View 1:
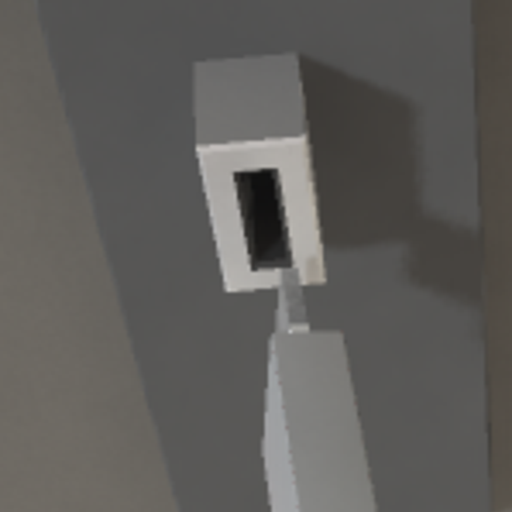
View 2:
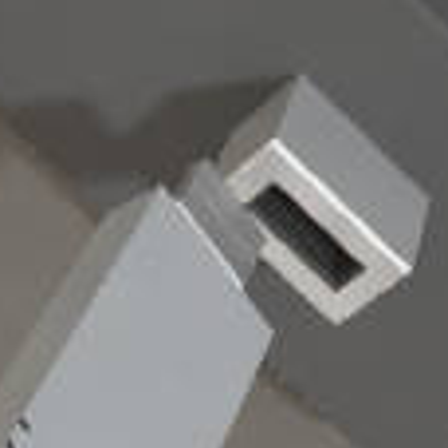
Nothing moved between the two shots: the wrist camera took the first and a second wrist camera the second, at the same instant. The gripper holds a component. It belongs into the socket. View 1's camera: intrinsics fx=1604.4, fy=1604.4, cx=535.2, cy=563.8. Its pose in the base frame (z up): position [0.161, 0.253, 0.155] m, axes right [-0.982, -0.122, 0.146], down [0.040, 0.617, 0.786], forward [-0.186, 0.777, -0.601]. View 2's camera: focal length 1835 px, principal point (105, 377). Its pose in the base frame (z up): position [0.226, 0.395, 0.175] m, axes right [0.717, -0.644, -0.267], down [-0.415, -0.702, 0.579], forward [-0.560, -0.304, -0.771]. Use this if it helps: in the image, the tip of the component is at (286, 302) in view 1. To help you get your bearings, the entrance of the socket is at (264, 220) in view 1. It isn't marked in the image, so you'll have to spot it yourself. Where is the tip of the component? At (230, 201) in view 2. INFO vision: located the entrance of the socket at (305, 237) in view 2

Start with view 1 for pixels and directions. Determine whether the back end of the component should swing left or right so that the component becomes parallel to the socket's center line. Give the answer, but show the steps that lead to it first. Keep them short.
Tip at (286, 302)
20 mm back along its center line: (314, 475)
If it were straight, that would be at (299, 471)
The difference has a component of 15.3 px right
At about 12.36 px/mm, that's 15.3 / 12.36 = 1.2 mm
Its back end leans asin(1.2 / 20) = 3° that way, so its tip points left
So: left
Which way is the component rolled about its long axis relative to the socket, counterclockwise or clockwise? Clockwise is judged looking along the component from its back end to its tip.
clockwise
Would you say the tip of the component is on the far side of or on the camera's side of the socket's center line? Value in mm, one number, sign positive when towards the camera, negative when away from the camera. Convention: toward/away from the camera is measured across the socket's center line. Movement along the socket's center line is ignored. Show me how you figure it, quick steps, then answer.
View 1: tip at (286, 302), socket at (264, 220)
View 2: tip at (230, 201), socket at (305, 237)
Let g be the gap along the axis, d the offset away from view 1's camera, and s the offset to the right in view 1
s ≈ 1.4 mm
In view 1 it looks 7.1 mm out along the axis: 0.64 g + 0.77 d - 0.01 s = 7.1
In view 2 it looks -0.8 mm out along the axis: 0.55 g - 0.45 d + 0.7 s = -0.8
Solving: g = 2.6 mm, d = 7.1 mm
So: -7.1
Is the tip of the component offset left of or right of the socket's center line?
right
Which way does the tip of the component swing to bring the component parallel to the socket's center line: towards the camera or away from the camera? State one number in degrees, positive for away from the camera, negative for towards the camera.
2
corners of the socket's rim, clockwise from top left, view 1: (239, 176), (272, 173), (287, 263), (256, 266)
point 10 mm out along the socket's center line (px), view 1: (269, 300)
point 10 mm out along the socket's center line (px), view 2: (282, 303)
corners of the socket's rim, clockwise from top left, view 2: (251, 206), (274, 187), (358, 268), (335, 285)
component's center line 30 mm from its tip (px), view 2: (109, 423)
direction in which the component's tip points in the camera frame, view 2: [0.33, -0.58, 0.74]
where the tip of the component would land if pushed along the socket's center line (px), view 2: (237, 184)
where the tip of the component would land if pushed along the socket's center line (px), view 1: (284, 282)
